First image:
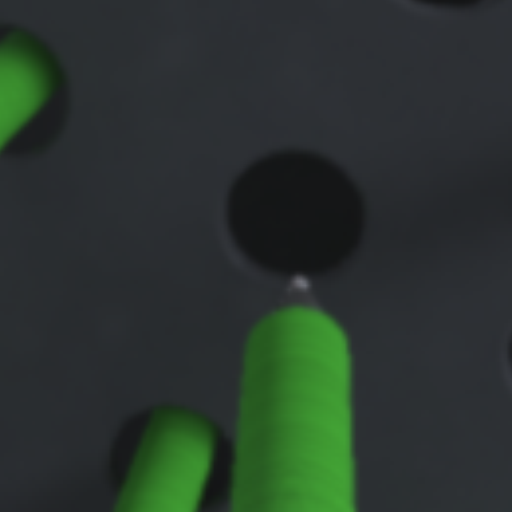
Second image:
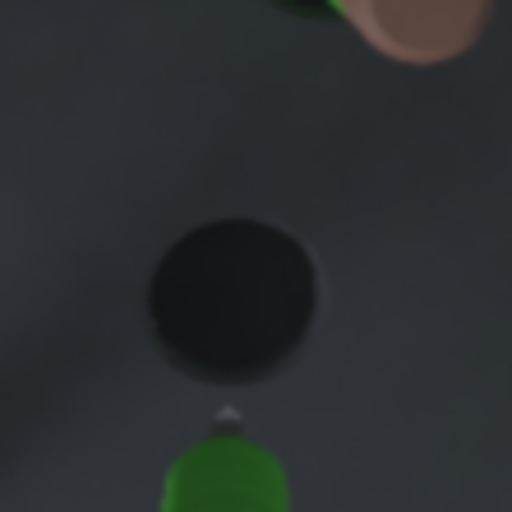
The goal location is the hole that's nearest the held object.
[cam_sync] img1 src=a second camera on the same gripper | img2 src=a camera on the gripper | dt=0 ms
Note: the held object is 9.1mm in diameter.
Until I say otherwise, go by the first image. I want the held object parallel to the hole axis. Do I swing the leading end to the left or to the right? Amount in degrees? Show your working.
Leading end at (298, 281)
30 mm back along its center line: (294, 431)
If it were straight, that would be at (259, 423)
The difference has a component of 36.4 px to the right
At about 12.25 px/mm, that's 36.4 / 12.25 = 3.0 mm
Its tail end leans asin(3.0 / 30) = 6° that way, so its leading end points to the left
=> 6° right
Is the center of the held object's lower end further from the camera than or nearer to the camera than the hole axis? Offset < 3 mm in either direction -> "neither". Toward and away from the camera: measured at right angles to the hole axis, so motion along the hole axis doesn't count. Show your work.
The first image: leading end at (298, 281), hole at (292, 220)
The second image: leading end at (228, 412), hole at (235, 301)
Let g be the gap along the axis, d the offset away from the first image's camera, and s the offset to the right in the first image
s ≈ 2.5 mm
In the first image it looks 5.7 mm out along the axis: 0.36 g + 0.93 d - 0.02 s = 5.7
In the second image it looks 8.9 mm out along the axis: 0.34 g - 0.9 d - 0.29 s = 8.9
Solving: g = 22.1 mm, d = -2.4 mm
=> neither
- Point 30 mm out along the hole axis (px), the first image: (257, 328)
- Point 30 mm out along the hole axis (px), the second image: (270, 422)
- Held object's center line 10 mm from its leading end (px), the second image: (227, 461)
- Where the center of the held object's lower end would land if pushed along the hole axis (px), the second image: (207, 325)
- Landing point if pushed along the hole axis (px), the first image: (320, 207)
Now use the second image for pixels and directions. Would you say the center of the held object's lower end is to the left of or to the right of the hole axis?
Left
